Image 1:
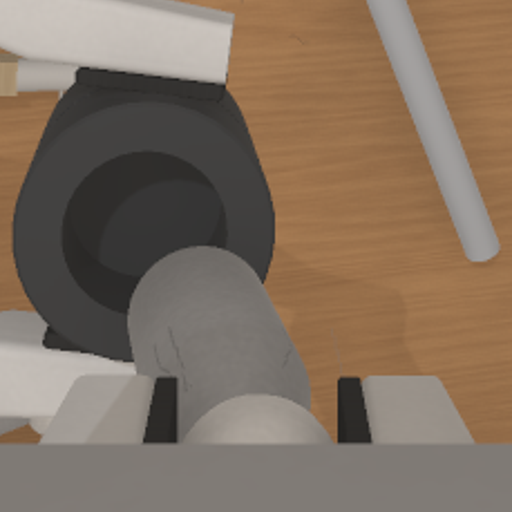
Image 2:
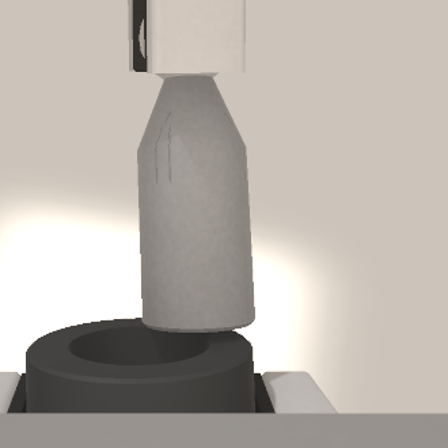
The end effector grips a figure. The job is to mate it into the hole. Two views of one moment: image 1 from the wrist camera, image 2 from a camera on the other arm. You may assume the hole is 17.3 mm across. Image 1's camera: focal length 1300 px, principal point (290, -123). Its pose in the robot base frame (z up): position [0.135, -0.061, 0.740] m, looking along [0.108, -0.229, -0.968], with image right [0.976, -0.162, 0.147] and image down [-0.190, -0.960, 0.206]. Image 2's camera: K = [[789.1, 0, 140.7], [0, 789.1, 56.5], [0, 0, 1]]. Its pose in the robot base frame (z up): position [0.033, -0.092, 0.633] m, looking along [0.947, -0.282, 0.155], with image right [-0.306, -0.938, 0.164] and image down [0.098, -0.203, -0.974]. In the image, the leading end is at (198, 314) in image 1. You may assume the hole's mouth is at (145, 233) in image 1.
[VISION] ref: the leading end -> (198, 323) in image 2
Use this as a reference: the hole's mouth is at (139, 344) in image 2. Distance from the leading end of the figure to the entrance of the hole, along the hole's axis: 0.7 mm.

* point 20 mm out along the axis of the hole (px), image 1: (143, 297)
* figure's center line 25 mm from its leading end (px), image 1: (232, 415)
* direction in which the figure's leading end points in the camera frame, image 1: [-0.19, -0.01, 0.98]
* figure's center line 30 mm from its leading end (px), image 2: (189, 95)
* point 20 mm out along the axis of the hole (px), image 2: (135, 179)
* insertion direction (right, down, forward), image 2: [0.02, 1.00, -0.09]
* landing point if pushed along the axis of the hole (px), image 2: (198, 329)
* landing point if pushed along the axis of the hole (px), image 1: (197, 312)

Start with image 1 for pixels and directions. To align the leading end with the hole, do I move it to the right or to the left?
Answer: left

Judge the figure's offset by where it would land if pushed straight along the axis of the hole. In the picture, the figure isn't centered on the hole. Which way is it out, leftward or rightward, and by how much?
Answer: Rightward, 5.2 mm

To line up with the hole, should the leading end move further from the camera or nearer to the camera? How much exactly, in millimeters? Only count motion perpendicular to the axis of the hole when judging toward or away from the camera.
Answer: nearer, 8.7 mm

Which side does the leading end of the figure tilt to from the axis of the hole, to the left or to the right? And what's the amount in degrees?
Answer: left, 5°

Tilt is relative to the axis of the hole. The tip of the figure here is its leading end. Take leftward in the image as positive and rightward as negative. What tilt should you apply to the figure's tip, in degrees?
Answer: -5°
